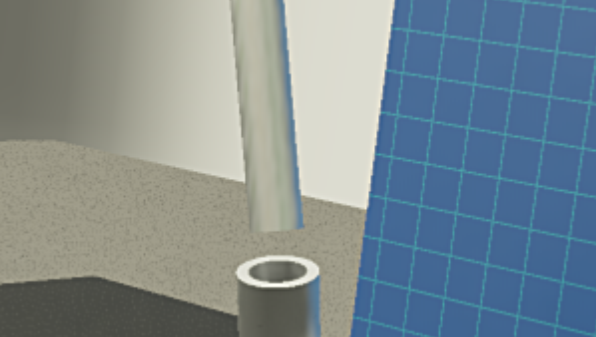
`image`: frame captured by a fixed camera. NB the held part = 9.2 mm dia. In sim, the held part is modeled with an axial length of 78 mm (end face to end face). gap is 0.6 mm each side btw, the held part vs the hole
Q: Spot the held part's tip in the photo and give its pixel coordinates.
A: (276, 230)
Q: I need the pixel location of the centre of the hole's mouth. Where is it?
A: (277, 271)
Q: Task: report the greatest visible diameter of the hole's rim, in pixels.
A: 60
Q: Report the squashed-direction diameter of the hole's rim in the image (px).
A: 23
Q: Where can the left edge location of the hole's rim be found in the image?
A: (247, 272)
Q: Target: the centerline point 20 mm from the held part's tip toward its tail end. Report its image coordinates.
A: (266, 113)
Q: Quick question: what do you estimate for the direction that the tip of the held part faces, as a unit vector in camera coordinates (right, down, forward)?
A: [0.09, 1.00, 0.04]
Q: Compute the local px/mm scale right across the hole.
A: 5.8
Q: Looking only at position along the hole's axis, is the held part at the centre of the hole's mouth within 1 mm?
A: no
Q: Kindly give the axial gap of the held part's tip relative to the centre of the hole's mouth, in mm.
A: 7.7
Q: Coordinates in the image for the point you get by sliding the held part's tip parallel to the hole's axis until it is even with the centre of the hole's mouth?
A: (278, 272)
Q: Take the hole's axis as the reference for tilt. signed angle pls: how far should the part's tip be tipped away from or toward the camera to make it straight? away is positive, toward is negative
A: +20°
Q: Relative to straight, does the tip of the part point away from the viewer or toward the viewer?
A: toward
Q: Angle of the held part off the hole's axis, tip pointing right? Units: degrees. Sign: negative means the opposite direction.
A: 3
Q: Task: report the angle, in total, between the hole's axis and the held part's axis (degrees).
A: 20
